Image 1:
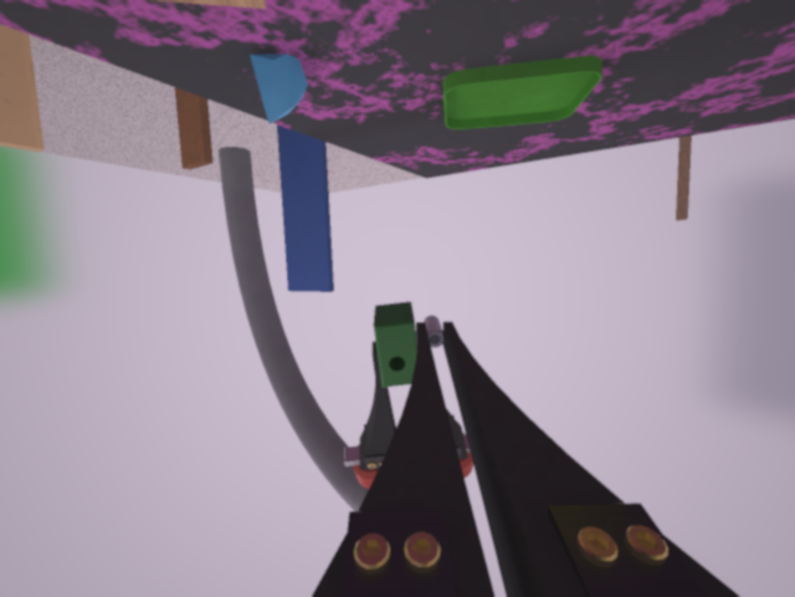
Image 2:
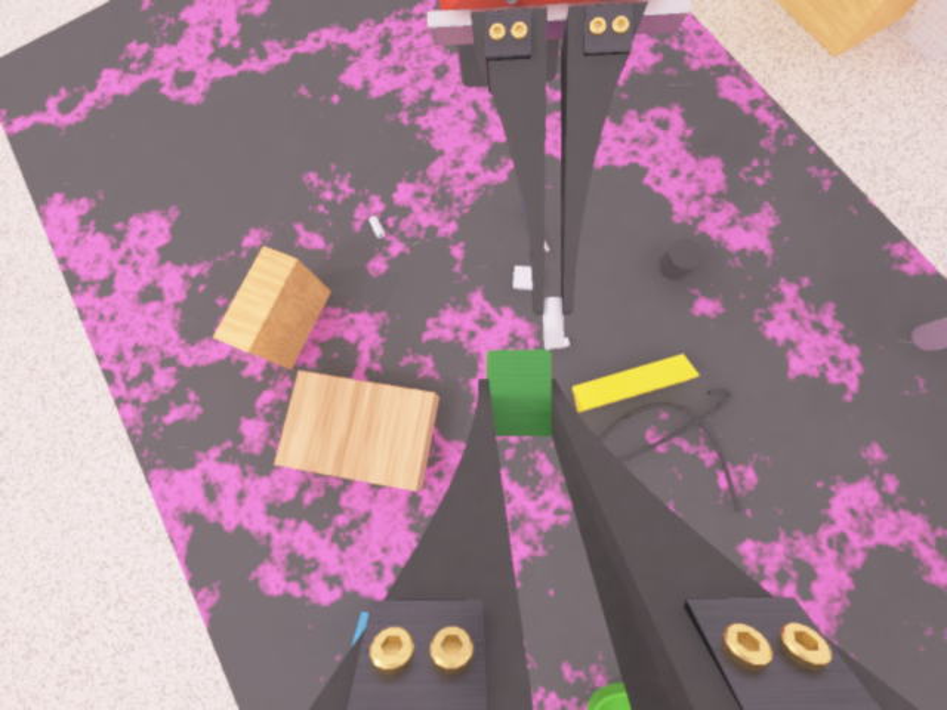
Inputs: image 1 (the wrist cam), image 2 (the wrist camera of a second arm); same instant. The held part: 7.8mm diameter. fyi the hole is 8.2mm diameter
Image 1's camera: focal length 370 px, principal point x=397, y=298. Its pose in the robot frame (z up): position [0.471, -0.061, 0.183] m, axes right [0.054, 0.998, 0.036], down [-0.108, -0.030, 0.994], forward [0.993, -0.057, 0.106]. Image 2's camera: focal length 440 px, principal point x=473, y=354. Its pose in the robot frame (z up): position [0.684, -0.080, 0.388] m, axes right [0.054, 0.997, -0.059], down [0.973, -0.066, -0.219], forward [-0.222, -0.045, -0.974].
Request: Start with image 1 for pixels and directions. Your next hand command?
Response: Tilt the held part's tail end 3° farther from the camera, pivoting on its tip. Shift the held part 19.3 mm left and 19.3 mm farther from the camera. Then push it straight in.
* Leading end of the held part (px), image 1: x=431, y=323
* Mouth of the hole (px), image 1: x=397, y=363
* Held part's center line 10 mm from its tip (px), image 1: x=433, y=330
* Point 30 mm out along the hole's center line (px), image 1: x=398, y=399
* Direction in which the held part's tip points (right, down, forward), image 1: [0.01, -0.28, 0.96]
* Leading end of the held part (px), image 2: x=554, y=347
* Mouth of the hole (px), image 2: x=513, y=349
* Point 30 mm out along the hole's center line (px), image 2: x=514, y=266
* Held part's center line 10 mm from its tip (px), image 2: x=553, y=323
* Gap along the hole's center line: 1.0 mm
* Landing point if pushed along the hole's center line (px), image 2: x=554, y=350
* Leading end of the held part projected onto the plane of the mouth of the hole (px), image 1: x=431, y=322
